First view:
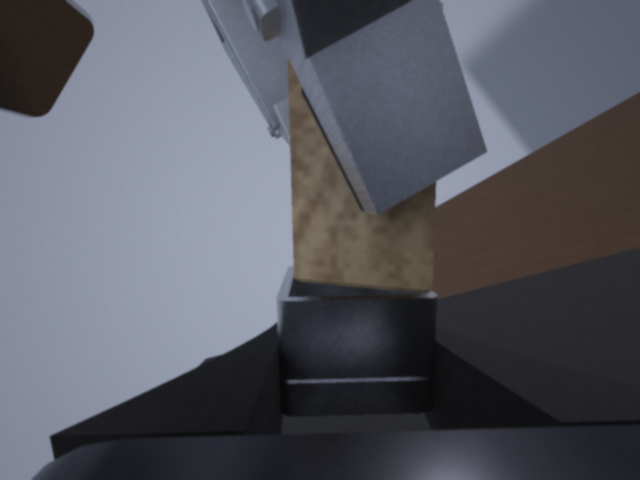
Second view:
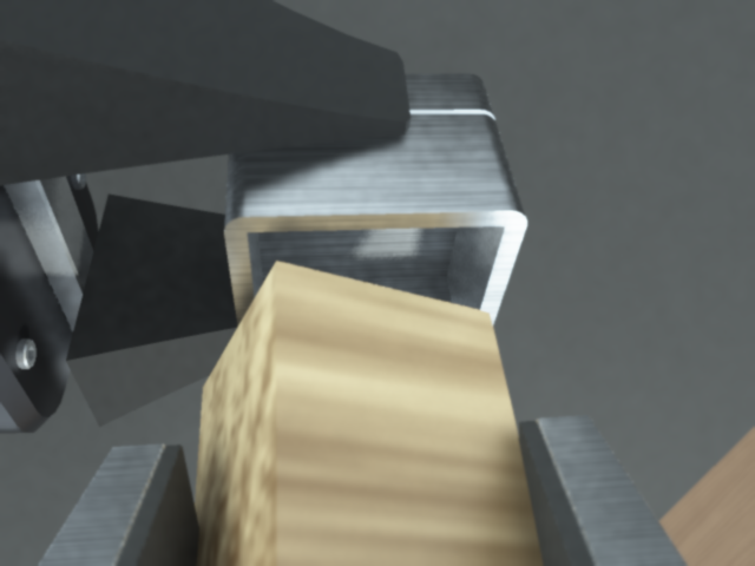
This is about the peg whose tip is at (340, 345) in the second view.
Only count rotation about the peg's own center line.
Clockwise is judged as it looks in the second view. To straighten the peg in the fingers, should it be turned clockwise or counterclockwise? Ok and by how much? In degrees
Counterclockwise, 29 degrees
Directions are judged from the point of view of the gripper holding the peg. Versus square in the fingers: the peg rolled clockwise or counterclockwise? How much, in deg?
Clockwise, 29 degrees
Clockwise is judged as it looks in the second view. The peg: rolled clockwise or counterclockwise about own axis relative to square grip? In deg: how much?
Clockwise, 29 degrees
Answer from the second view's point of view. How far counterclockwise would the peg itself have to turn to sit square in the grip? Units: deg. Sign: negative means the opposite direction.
+29
